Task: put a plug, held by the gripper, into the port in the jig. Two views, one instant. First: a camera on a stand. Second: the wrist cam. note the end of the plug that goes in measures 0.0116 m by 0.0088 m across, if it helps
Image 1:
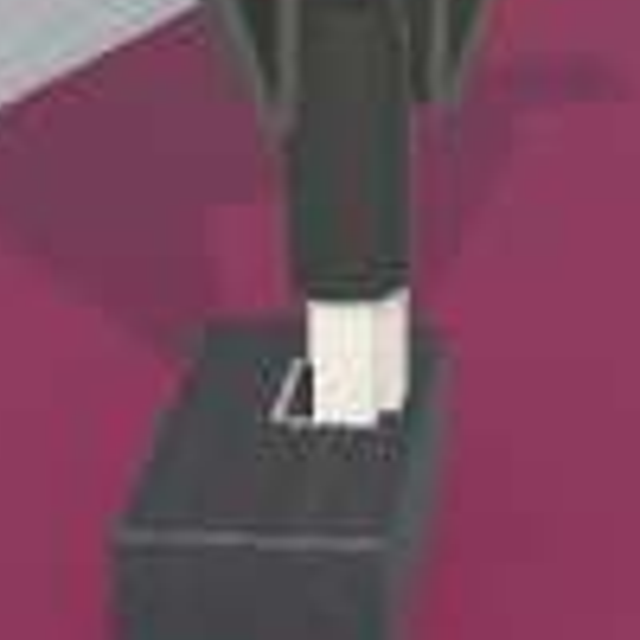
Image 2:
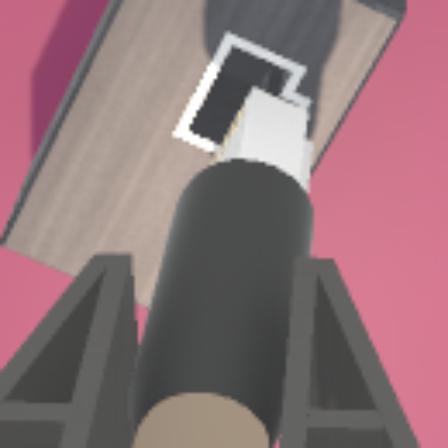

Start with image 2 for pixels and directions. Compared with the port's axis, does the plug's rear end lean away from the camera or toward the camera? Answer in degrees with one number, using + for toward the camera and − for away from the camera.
0

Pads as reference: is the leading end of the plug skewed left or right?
right

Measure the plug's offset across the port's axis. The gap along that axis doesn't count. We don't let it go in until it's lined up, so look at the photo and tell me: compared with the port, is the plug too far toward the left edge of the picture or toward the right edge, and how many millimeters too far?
Toward the right edge, 3 mm

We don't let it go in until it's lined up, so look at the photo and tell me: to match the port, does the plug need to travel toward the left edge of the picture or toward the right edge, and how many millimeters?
Toward the left edge, 3 mm

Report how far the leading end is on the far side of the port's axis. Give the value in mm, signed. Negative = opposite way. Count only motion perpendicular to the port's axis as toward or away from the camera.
4

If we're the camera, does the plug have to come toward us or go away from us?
toward us

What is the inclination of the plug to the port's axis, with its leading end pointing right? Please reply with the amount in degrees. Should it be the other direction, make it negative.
0

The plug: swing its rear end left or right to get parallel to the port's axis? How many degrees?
0°
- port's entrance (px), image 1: (324, 392)
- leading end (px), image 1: (353, 399)
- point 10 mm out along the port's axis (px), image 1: (321, 311)
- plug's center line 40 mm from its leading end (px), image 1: (343, 59)
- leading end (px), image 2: (258, 138)
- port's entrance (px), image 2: (239, 101)
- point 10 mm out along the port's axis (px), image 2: (228, 151)
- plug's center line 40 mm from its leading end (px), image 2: (212, 385)
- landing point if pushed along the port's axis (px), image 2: (259, 134)
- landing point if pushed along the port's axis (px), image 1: (353, 406)

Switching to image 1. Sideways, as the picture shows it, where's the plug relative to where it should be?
Too far right

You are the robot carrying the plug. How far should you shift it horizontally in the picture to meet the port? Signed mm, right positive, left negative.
-3 mm
